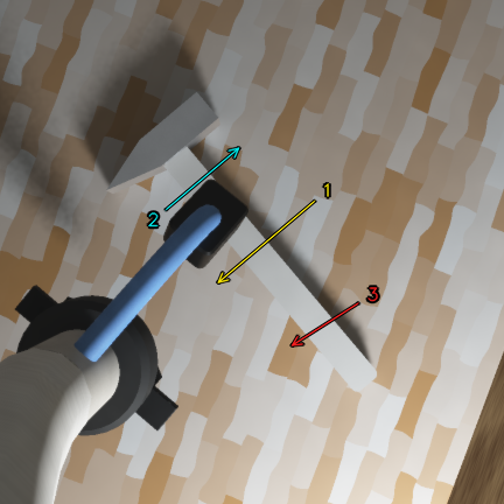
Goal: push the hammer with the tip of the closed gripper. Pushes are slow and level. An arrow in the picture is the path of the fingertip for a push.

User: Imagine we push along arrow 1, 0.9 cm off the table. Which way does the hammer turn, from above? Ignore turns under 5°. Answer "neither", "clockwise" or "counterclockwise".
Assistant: clockwise
